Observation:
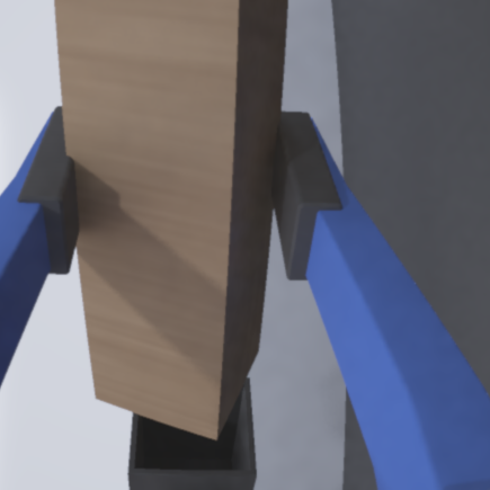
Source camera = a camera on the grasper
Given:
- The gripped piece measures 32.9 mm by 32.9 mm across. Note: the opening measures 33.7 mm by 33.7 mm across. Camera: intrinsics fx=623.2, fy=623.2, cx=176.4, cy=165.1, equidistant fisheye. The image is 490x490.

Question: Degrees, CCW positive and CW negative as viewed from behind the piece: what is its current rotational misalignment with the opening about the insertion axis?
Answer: -22.3°

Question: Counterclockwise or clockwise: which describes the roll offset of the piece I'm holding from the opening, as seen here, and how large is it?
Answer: Clockwise, 22.3°.

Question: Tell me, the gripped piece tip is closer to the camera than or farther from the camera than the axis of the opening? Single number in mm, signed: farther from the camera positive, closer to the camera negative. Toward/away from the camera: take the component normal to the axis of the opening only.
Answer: -5.7

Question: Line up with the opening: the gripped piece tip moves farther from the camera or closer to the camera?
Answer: farther

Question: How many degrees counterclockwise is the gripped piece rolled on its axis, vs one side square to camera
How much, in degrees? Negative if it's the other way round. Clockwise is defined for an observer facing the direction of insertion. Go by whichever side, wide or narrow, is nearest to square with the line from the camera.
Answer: -23.1

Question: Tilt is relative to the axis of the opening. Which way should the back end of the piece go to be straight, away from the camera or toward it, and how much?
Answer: Toward the camera, 4.6 degrees.

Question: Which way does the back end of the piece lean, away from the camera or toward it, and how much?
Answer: Away from the camera, 4.6 degrees.

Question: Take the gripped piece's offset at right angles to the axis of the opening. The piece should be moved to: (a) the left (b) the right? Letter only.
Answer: b

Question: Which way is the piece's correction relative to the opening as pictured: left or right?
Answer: Right

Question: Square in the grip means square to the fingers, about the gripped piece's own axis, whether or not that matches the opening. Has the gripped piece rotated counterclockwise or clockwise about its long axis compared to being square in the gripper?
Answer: clockwise

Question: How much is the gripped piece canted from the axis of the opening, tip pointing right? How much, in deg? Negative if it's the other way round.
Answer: 1.4
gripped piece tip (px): [180, 375]
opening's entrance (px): [192, 423]
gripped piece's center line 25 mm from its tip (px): [180, 305]
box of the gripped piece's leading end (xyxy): [95, 320, 259, 440]
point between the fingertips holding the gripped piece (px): [181, 143]
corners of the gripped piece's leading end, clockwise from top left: [150, 320], [259, 351], [216, 440], [95, 398]
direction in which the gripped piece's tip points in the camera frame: [0.00, 0.88, 0.47]
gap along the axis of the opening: 31.7 mm
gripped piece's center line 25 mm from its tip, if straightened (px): [182, 311]
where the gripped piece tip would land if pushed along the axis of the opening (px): [178, 438]
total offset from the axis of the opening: 7.0 mm
